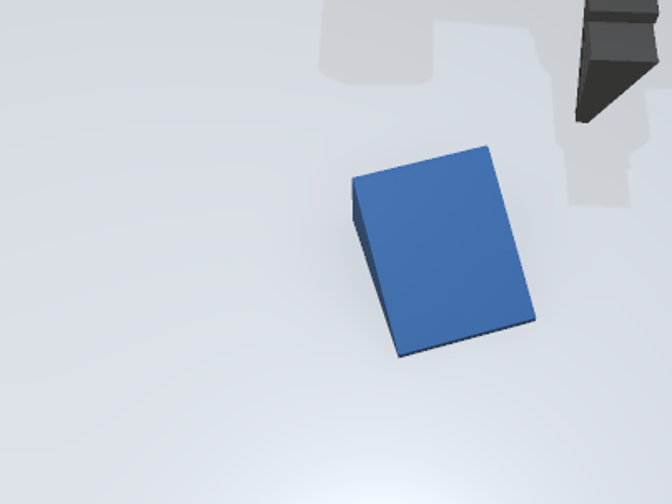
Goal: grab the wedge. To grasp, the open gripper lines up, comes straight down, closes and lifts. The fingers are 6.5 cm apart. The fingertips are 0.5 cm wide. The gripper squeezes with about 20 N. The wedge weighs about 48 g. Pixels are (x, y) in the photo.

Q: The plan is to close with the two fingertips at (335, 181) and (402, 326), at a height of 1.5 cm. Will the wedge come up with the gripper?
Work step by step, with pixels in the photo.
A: Way in: clear.
The fingers overlap it by 1.1 cm from their tips.
They only catch its edge, so the first finger pushes it aside.
Answer: No
